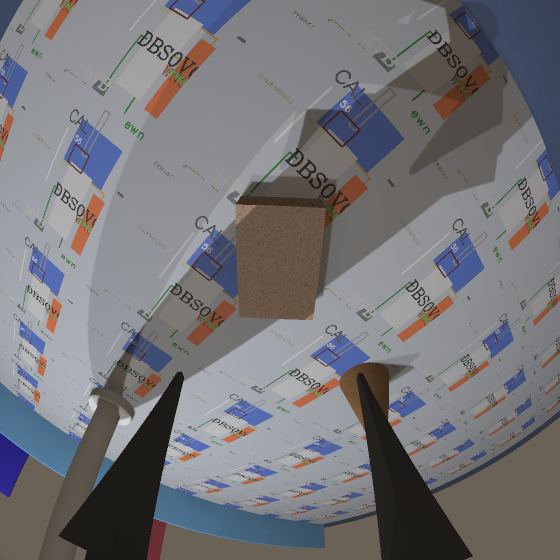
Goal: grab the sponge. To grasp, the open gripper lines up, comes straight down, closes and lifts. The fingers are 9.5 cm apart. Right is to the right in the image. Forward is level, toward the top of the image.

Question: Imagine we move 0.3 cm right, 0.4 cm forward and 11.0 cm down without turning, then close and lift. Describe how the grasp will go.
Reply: The fingers miss it, and close on air.

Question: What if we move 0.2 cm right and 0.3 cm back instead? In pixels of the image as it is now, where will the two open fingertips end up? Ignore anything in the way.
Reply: [187, 378] and [360, 378]

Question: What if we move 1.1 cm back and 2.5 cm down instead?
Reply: [197, 357] and [346, 357]
